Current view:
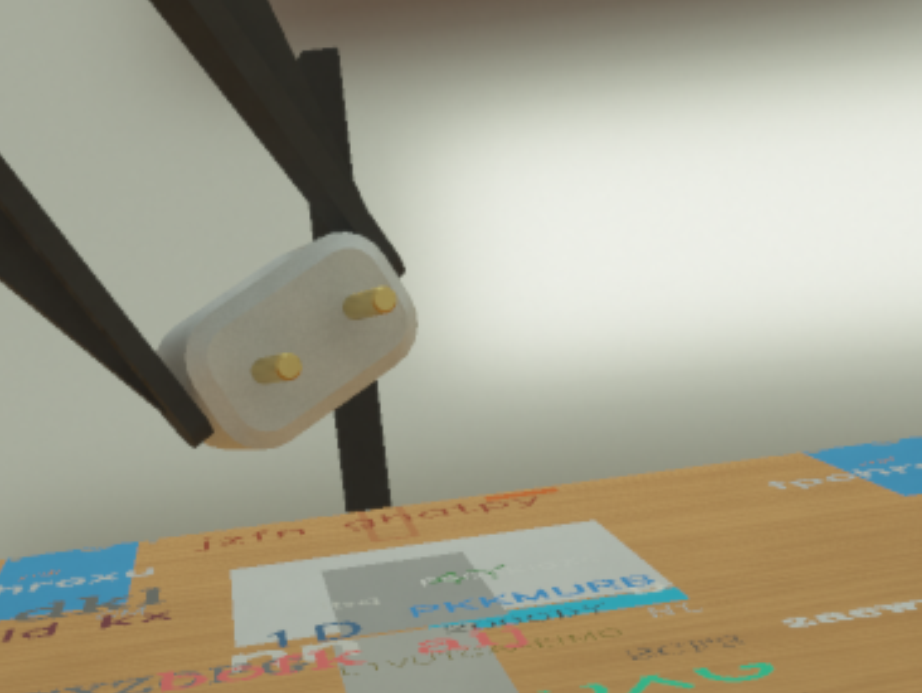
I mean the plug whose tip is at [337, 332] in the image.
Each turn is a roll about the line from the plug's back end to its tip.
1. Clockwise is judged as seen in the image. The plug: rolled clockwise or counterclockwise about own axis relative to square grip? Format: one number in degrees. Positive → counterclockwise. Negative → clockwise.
-5
